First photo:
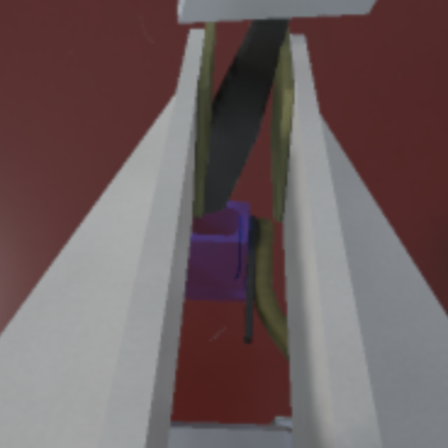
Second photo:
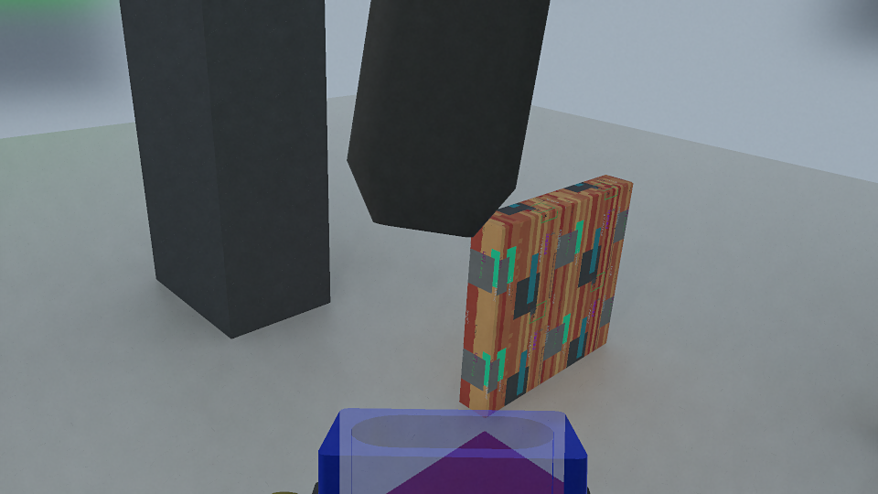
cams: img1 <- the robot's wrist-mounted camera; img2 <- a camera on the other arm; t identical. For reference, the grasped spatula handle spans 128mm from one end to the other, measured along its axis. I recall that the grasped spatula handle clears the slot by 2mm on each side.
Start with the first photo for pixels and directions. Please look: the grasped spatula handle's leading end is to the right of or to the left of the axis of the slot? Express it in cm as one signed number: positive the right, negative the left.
-0.27

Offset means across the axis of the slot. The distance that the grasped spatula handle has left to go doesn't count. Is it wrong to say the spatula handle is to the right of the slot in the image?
Yes

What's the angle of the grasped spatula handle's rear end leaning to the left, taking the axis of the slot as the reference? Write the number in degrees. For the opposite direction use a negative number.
-9

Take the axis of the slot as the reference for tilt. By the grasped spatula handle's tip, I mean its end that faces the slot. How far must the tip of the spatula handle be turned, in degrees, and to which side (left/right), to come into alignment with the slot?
9 degrees, right

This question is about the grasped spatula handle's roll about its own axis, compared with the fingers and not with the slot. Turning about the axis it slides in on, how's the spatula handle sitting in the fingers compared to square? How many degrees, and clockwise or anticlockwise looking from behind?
12 degrees anticlockwise

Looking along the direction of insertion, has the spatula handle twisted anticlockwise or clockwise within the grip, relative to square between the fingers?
anticlockwise

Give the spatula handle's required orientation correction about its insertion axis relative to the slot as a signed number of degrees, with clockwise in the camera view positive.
12°

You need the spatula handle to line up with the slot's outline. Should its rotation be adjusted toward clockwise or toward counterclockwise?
It should be adjusted toward clockwise.

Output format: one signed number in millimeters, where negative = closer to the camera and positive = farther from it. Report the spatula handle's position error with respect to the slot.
-4.3

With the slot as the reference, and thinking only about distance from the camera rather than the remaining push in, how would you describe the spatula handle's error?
Closer to the camera than the target

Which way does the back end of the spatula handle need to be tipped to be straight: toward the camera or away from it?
The back end needs to be tipped away from the camera.

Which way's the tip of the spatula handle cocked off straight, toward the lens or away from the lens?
Away
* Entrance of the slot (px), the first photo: (210, 220)
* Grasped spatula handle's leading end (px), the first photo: (198, 210)
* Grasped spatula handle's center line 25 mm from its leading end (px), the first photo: (214, 169)
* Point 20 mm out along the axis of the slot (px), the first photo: (209, 186)
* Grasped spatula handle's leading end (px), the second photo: (423, 229)
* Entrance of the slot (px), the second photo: (452, 430)
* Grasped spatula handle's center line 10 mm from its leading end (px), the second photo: (446, 90)
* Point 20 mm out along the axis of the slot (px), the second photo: (454, 183)
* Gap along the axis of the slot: 1.65 cm
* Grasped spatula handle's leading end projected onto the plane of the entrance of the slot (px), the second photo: (422, 451)
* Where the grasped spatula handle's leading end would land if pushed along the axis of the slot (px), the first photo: (200, 236)

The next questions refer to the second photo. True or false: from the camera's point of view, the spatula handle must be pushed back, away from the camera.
True

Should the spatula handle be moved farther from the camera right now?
Yes
